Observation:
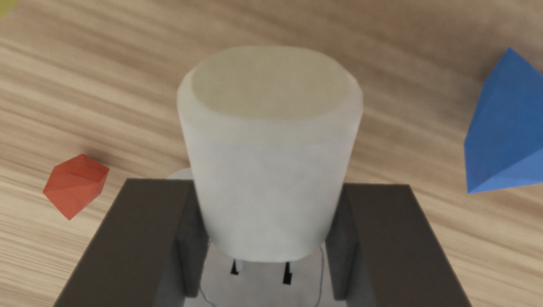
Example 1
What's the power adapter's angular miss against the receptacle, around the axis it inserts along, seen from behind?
10 degrees counterclockwise

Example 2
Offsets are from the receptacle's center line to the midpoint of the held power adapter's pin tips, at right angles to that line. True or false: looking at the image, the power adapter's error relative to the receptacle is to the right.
True

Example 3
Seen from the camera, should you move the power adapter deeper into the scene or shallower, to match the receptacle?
Shallower

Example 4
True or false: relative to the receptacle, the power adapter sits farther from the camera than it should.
True
